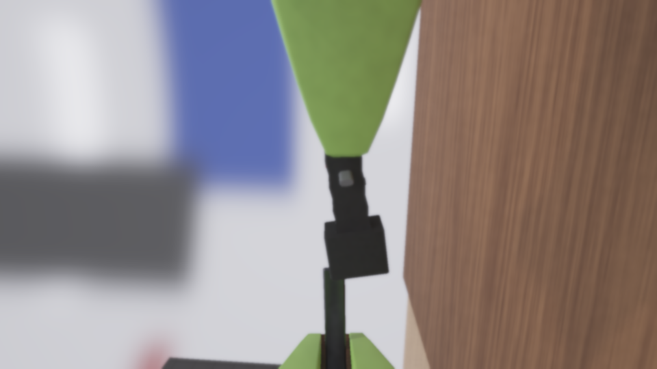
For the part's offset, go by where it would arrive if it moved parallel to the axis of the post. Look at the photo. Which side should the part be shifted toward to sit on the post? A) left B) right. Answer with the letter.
A
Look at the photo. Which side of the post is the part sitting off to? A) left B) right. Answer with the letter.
B
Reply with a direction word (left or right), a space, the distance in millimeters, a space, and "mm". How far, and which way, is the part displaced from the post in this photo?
right 7.1 mm
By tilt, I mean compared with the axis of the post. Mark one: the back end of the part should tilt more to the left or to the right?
right
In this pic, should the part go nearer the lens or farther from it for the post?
Farther
